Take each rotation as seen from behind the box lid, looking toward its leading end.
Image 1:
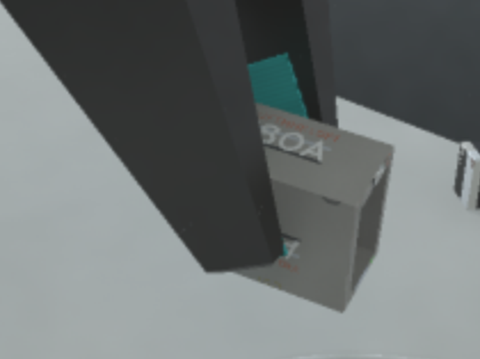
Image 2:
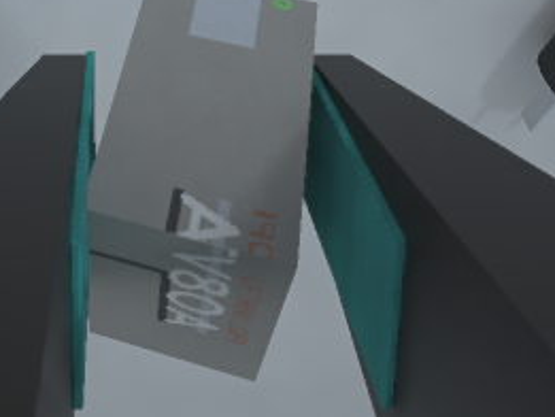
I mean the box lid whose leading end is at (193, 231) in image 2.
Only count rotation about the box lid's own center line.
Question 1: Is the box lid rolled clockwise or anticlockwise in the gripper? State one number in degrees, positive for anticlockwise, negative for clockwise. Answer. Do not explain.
-15
